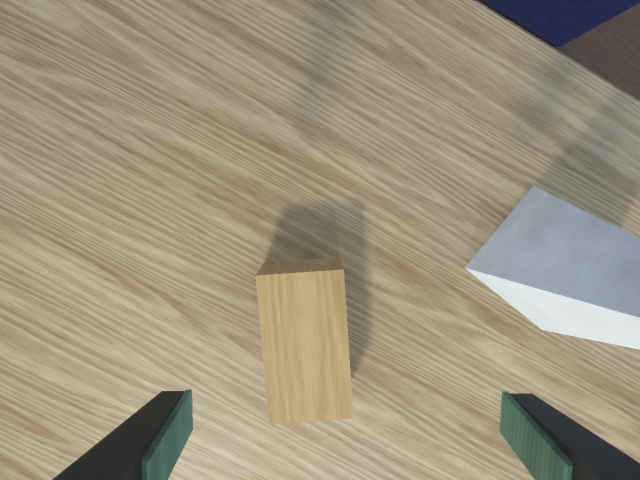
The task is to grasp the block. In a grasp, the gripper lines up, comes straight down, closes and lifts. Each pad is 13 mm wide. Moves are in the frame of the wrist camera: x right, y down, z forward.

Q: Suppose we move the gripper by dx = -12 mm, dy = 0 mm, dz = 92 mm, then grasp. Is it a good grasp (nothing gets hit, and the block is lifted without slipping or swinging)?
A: Yes
